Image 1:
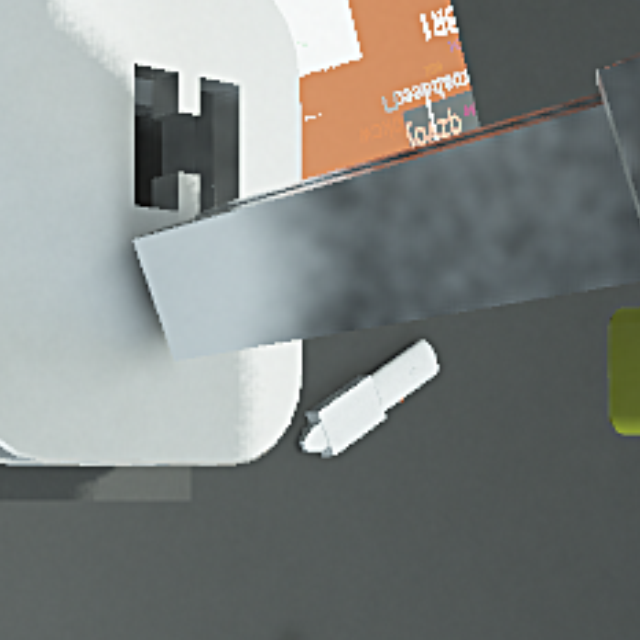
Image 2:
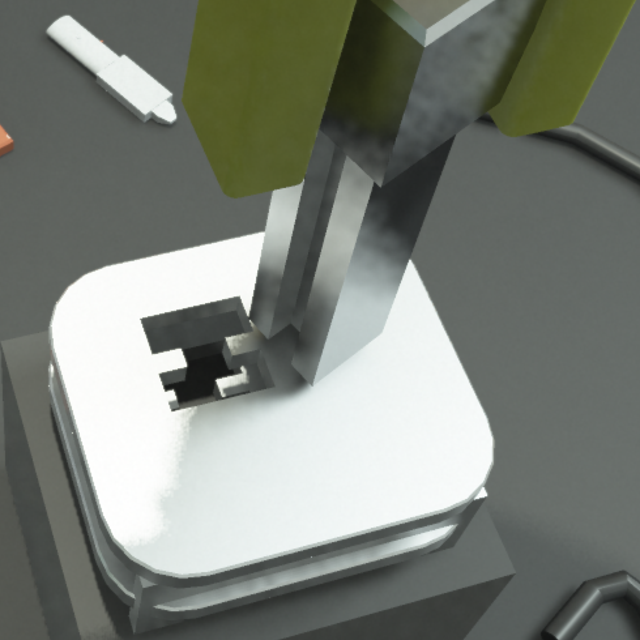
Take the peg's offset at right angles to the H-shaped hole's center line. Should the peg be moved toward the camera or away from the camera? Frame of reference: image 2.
toward the camera
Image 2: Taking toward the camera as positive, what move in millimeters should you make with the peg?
7.9 mm
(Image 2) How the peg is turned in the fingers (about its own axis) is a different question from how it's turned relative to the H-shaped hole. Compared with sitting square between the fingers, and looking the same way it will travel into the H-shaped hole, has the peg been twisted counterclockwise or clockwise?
counterclockwise
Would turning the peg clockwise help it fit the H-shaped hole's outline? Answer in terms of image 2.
Yes.
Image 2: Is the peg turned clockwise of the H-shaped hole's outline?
No.
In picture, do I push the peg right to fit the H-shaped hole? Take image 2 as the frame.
No
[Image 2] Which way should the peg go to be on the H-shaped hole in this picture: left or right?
left
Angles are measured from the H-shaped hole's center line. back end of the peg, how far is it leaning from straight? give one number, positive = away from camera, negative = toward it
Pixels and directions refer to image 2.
-3°
